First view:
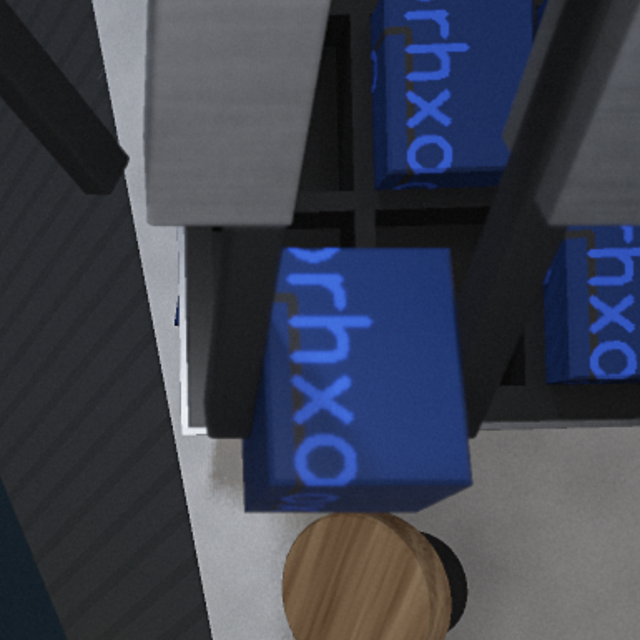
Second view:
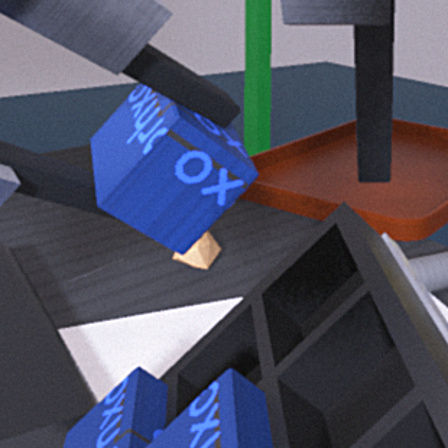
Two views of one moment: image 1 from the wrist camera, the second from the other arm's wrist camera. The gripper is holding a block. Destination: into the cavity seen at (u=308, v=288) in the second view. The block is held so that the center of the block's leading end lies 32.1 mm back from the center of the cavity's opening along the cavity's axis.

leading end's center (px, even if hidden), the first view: (323, 409)
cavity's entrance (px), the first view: (284, 301)
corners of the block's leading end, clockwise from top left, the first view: (240, 314), (394, 314), (410, 509), (247, 509)
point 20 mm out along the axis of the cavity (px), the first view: (299, 284)
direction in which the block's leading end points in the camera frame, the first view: [0.00, 0.24, 0.97]
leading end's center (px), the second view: (209, 183)
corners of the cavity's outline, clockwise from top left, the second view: (261, 293), (335, 222), (365, 282), (274, 367)
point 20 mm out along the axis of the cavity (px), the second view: (252, 241)
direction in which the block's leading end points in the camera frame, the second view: [0.62, 0.52, 0.58]
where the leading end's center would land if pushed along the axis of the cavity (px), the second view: (291, 254)
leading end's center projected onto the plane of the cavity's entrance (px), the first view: (296, 415)
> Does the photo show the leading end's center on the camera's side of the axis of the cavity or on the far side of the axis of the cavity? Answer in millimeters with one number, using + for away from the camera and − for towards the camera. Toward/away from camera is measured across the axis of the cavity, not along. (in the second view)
23.4
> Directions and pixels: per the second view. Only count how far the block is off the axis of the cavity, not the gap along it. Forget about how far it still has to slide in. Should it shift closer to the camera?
Yes
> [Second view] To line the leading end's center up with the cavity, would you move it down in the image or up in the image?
down
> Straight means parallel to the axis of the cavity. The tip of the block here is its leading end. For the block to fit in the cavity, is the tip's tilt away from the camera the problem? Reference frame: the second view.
Yes
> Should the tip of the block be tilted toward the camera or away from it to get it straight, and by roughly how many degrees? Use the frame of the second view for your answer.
Toward the camera, 12°
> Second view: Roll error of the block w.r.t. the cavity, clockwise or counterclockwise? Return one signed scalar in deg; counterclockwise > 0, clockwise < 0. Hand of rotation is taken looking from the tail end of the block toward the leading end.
-1
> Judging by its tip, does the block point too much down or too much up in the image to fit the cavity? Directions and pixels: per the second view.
up
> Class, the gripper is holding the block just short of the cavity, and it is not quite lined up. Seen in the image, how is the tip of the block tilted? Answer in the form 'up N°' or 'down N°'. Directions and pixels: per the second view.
up 6°
